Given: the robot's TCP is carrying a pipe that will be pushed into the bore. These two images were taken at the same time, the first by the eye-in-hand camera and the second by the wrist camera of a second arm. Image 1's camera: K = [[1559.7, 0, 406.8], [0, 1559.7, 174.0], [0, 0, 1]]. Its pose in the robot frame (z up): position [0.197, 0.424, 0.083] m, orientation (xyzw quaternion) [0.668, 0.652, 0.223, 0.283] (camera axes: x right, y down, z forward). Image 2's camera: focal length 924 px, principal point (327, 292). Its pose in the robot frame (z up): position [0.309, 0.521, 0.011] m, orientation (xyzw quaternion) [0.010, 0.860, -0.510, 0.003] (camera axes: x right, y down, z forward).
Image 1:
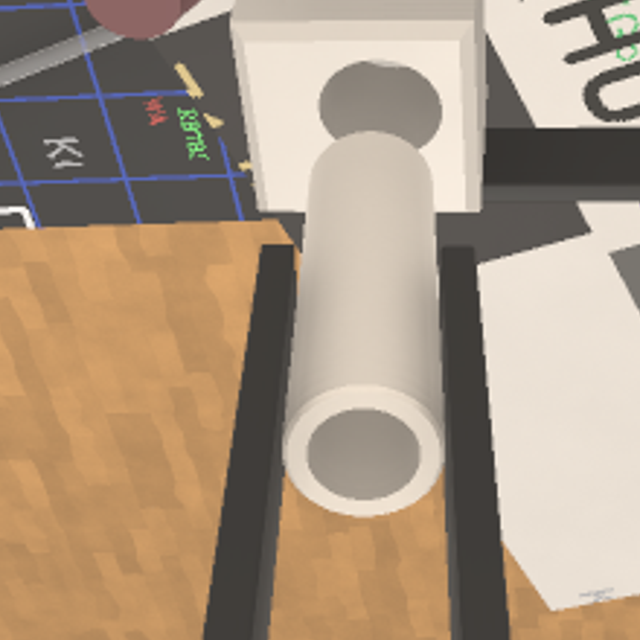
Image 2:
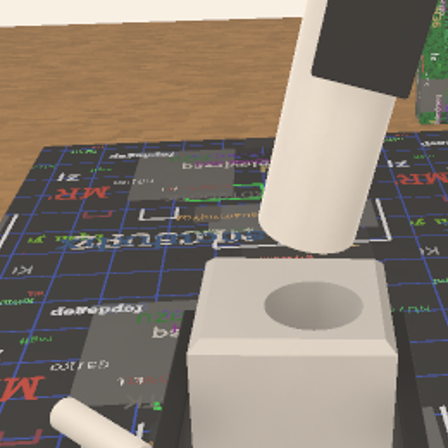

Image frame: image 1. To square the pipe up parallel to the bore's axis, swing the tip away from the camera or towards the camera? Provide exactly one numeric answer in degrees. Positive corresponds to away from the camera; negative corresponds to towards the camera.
-13
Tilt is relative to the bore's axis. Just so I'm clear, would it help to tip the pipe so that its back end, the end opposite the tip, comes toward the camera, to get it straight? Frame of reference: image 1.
No
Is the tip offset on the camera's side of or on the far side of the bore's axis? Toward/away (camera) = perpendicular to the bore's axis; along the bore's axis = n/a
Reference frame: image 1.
far side
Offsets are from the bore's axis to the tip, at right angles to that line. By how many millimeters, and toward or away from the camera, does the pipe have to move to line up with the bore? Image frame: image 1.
1.1 mm toward the camera.
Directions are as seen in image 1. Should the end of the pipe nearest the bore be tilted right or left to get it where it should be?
right
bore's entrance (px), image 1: (380, 110)
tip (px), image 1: (371, 187)
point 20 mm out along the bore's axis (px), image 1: (364, 226)
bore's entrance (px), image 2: (313, 304)
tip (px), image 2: (306, 226)
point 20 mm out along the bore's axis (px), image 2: (315, 174)
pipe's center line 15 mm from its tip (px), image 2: (332, 127)
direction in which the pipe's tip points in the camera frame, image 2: [-0.23, 0.81, 0.54]
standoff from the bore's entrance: 12.3 mm
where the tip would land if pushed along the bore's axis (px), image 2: (306, 304)
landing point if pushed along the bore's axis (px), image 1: (380, 117)
